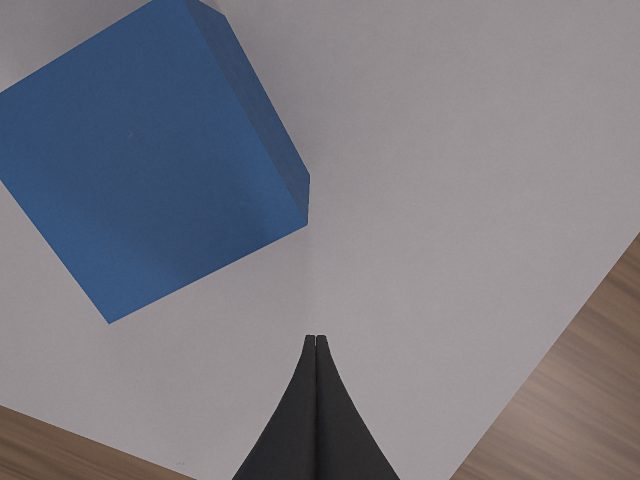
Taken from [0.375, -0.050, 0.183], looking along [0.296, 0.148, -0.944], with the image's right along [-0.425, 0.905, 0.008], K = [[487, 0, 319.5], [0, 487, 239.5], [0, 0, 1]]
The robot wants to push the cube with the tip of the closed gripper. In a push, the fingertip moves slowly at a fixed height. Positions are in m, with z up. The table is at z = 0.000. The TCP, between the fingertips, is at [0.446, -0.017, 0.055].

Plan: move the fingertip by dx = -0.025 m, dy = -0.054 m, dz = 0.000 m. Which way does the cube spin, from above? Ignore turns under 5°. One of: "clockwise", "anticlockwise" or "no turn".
no turn

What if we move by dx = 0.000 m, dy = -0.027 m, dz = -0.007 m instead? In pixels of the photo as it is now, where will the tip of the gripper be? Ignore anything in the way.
[234, 299]

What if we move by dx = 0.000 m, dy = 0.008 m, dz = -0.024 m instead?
[336, 316]

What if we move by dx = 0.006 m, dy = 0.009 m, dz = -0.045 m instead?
[330, 304]

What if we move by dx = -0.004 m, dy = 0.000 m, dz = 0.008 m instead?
[321, 348]
